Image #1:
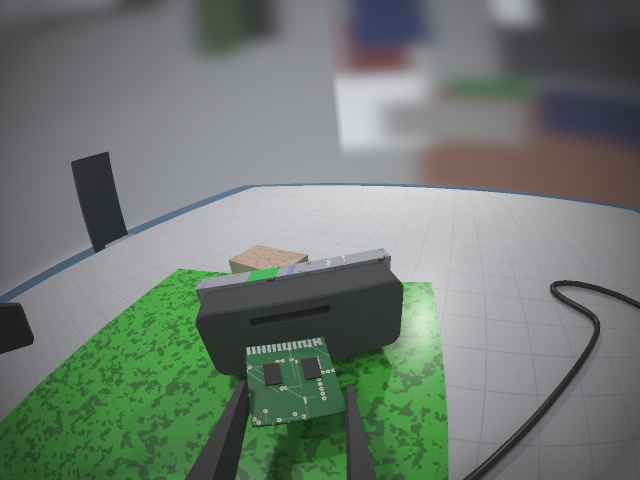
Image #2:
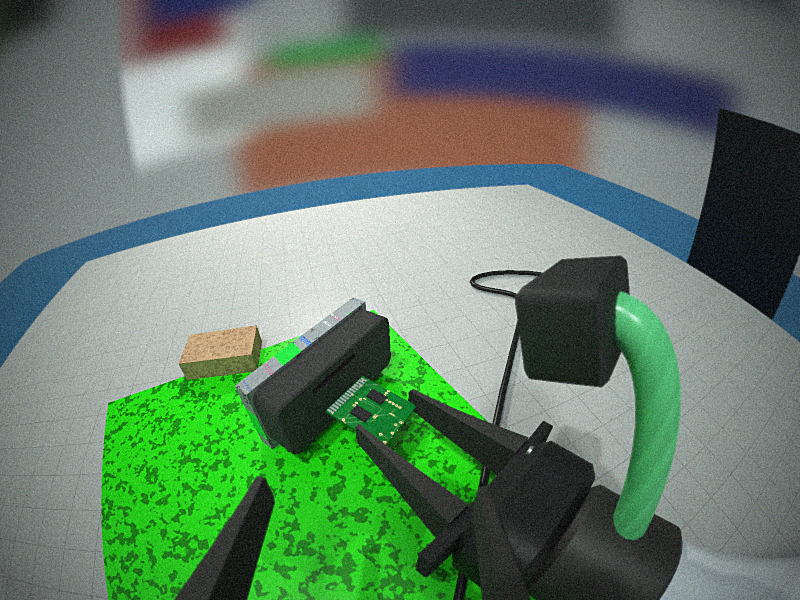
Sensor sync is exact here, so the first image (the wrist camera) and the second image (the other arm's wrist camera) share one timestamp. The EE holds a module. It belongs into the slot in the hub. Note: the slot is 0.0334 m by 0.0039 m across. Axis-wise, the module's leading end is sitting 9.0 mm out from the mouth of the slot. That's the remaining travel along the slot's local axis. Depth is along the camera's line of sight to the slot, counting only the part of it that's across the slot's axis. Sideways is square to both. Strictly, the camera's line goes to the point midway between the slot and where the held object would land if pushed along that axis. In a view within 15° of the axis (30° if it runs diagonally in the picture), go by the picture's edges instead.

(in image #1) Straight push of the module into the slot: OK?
Not yet. Swing the module's back end 2° left and 9° to the near side, pivoting on its leading end. Turn it 5° counterclockwise, as seen from its back end. Move the module 4 mm right and 6 mm to the near side. Then slide it straight in.
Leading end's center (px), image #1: [284, 343]
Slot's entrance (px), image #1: [290, 316]
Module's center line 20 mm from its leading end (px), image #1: [293, 386]
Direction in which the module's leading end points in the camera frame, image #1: [-0.23, -0.49, 0.84]
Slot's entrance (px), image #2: [335, 373]
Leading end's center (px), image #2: [344, 393]
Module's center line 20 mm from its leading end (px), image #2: [377, 412]
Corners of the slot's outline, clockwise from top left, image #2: [312, 390], [354, 352], [355, 358], [314, 395]
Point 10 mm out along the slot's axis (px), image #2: [349, 380]
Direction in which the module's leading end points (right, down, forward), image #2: [-0.85, -0.39, 0.36]
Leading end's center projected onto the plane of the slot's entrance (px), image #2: [331, 386]
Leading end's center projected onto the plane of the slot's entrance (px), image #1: [283, 329]
